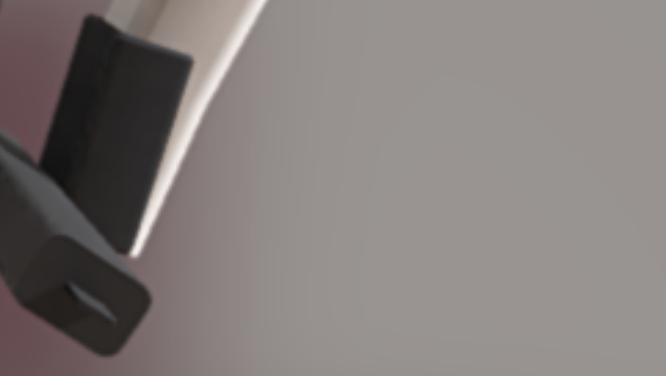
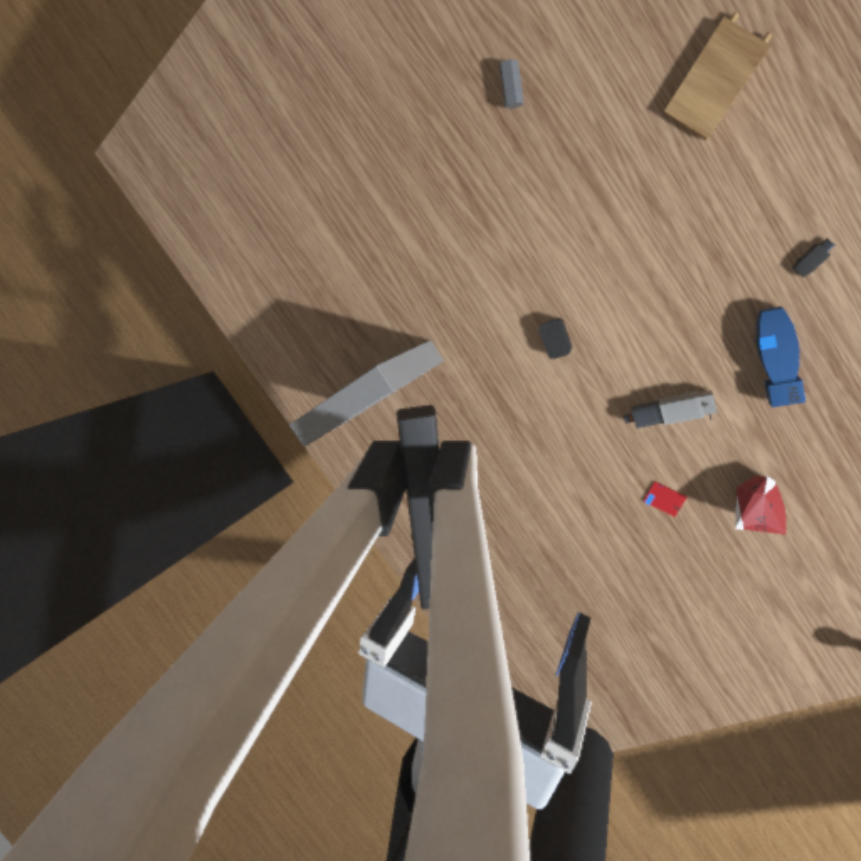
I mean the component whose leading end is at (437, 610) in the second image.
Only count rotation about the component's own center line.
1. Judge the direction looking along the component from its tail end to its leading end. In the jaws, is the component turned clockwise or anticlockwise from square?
anticlockwise

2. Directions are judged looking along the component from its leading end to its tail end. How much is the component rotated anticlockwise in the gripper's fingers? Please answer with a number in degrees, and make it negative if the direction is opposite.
-17

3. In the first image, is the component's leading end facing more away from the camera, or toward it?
toward

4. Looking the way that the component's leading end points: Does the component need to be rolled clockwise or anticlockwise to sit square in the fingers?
clockwise

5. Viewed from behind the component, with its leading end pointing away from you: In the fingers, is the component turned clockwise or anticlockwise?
anticlockwise
